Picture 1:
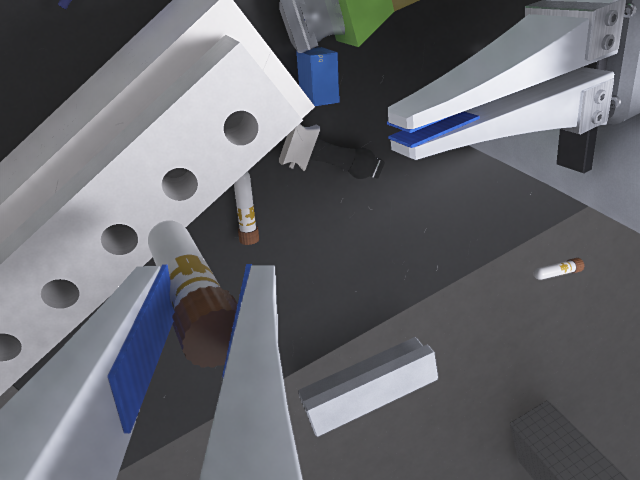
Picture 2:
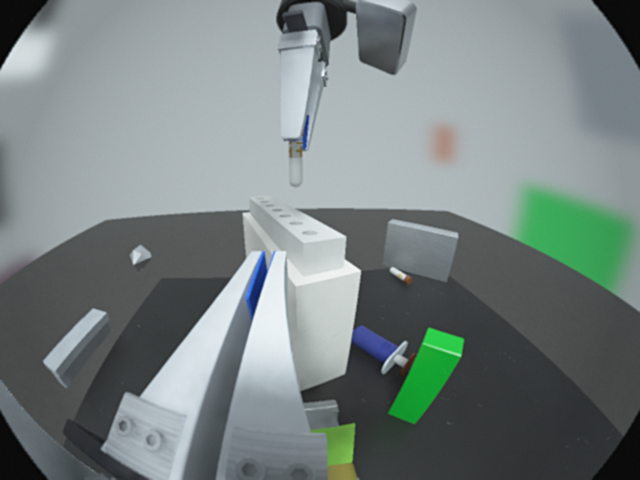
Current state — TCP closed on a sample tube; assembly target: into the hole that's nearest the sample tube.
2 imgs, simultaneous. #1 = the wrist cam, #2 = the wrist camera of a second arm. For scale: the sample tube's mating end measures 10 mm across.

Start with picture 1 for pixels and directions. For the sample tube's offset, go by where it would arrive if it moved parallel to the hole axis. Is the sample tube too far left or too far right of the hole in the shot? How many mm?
Left, 6.7 mm
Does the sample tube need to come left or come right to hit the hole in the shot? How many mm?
Right, 6.7 mm
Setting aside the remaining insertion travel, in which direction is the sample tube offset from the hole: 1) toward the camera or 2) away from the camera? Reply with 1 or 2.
2
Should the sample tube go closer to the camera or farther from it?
Closer
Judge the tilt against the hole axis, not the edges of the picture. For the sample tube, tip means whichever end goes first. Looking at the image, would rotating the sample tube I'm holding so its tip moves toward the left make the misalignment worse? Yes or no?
Yes
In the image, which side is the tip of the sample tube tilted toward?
Left
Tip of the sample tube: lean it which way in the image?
Right
